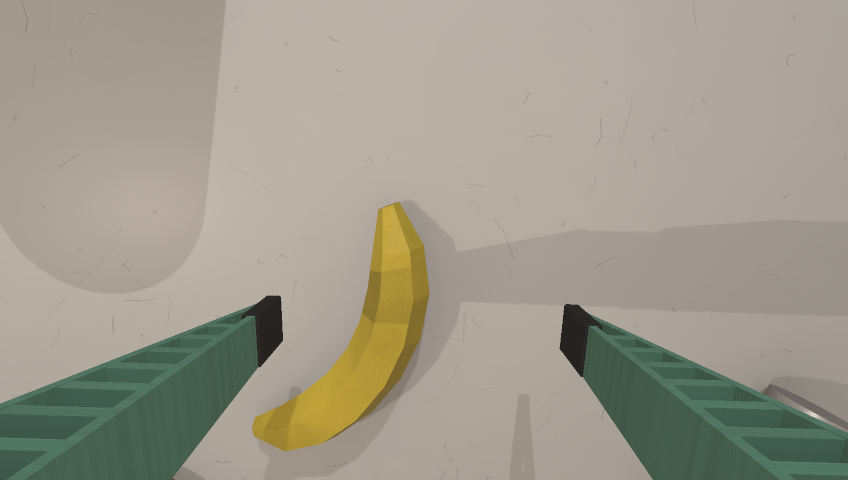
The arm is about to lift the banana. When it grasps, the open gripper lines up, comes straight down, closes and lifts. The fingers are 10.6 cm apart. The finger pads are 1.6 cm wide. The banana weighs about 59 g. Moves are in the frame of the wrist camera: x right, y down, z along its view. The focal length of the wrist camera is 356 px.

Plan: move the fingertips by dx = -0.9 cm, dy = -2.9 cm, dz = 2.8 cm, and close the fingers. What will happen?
It's held firmly, and lifts cleanly.

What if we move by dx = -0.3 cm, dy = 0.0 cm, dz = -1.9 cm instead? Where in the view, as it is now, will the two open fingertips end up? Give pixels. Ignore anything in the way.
[249, 331] and [574, 341]

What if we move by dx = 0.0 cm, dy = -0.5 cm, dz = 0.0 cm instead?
[282, 306] and [561, 314]

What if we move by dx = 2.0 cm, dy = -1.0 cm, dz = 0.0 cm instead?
[335, 291] and [614, 299]

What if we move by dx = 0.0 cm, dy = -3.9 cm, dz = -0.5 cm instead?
[277, 216] and [566, 224]

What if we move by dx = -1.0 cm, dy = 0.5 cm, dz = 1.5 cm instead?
[273, 321] and [523, 328]
